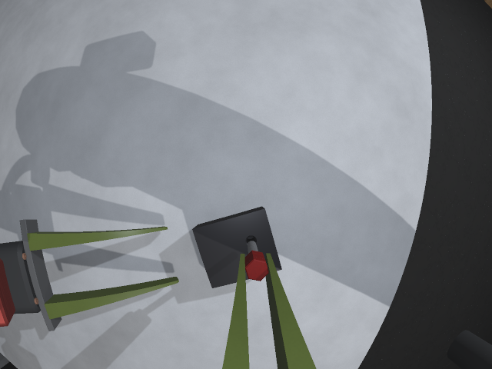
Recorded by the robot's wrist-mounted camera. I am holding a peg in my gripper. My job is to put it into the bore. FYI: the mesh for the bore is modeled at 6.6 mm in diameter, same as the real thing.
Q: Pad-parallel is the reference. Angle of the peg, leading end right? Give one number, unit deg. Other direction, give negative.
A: 0.0
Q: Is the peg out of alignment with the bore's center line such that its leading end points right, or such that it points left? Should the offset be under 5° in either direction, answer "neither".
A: neither
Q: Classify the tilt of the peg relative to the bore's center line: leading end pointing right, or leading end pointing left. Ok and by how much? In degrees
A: 0.0°
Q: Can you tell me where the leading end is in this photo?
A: (251, 245)
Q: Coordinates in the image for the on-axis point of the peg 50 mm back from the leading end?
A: (257, 270)
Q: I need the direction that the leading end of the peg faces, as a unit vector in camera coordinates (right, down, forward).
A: [-0.03, 0.02, 1.00]
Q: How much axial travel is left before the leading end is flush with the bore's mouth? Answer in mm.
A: Hard to tell when looking along the axis: probably 4 to 22 mm. A look from the side would settle it.
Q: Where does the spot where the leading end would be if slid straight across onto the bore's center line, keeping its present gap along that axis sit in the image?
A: (251, 243)
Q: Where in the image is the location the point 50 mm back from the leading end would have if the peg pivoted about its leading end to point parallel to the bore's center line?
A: (257, 270)
